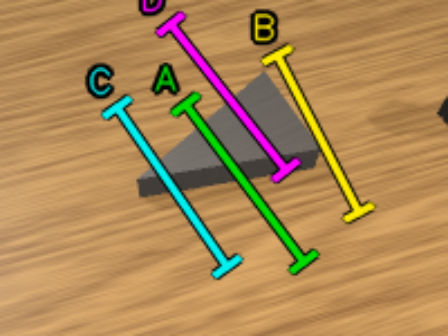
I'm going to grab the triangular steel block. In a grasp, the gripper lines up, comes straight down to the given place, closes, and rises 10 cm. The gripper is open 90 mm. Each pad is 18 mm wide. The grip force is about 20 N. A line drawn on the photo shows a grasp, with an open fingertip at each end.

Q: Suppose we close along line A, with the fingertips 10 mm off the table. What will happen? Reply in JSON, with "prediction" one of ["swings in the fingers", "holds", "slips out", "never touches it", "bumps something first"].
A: {"prediction": "holds"}
